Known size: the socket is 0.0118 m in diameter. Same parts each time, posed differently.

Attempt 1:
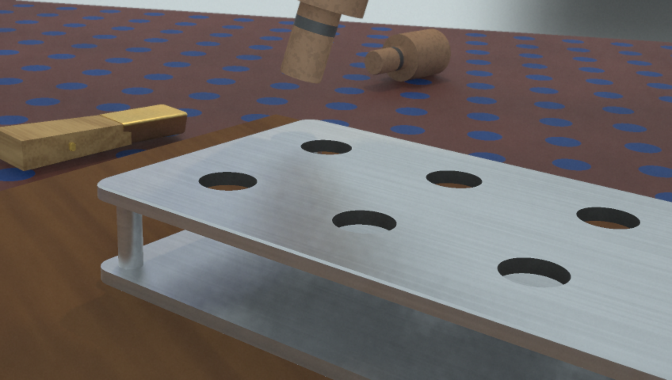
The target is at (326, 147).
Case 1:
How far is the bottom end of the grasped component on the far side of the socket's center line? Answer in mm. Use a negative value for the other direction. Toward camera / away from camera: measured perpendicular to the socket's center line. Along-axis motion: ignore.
17.6

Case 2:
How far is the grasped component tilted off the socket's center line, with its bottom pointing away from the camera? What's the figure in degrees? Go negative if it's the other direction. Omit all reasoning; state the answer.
-4

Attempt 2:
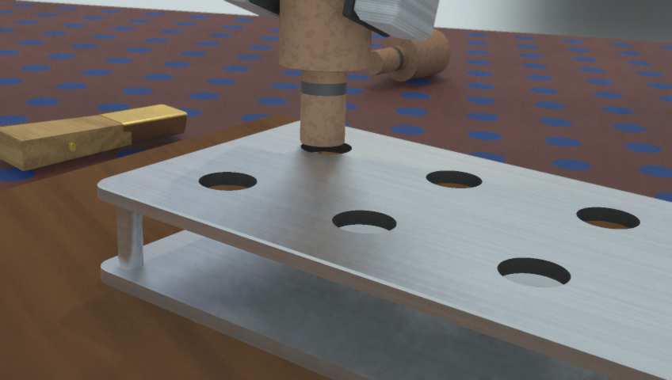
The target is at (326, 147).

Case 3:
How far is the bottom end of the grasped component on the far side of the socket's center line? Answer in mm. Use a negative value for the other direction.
1.1

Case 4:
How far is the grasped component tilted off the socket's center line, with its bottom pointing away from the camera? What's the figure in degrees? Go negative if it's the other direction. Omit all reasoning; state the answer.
-4

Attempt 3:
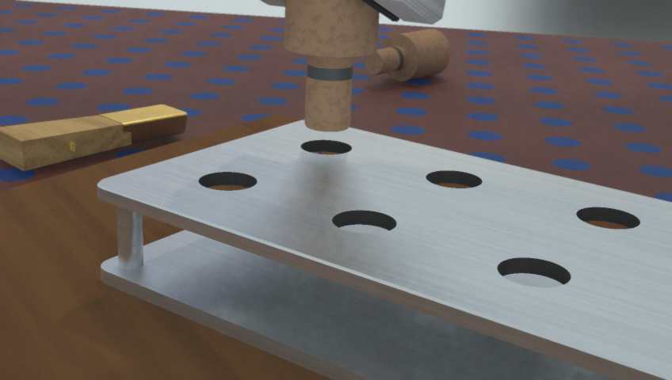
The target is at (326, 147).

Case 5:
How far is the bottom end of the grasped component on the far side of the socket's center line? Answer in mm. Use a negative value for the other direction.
0.0

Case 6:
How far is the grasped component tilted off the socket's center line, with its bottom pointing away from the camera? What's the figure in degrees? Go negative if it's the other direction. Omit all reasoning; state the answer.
0

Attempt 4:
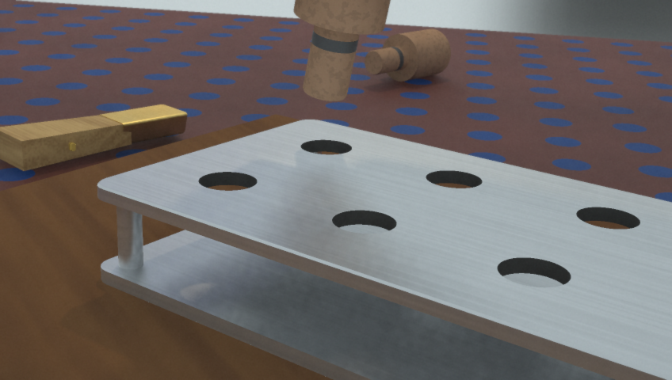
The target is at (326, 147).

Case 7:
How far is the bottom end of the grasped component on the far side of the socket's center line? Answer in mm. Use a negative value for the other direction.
5.2

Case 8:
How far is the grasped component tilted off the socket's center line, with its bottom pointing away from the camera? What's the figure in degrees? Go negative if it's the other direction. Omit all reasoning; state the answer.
7
